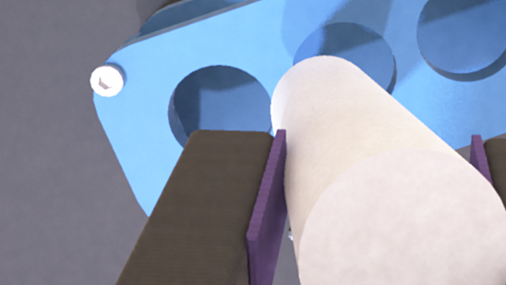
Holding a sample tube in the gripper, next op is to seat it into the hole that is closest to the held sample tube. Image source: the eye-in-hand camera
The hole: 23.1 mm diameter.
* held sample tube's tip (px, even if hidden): [323, 107]
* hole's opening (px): [344, 73]
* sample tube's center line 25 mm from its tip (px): [339, 135]
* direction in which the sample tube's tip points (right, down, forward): [-0.16, -0.09, 0.98]
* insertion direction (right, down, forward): [-0.06, -0.25, 0.97]
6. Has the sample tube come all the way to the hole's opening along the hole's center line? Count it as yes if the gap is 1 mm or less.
no
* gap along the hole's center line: 11.8 mm
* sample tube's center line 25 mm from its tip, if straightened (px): [324, 159]
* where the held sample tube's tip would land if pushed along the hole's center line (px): [323, 88]
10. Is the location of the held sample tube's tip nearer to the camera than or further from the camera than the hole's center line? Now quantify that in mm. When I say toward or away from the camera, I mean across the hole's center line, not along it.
3.1 mm further
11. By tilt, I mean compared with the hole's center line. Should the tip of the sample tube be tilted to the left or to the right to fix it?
The tip should be tilted to the right.
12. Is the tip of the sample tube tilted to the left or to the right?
The tip is tilted to the left.
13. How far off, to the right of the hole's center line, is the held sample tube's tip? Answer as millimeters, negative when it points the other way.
-4.8
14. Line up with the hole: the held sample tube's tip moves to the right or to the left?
right
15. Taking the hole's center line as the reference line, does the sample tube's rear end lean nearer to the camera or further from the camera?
nearer
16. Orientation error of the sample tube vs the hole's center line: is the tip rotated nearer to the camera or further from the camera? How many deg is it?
9° further
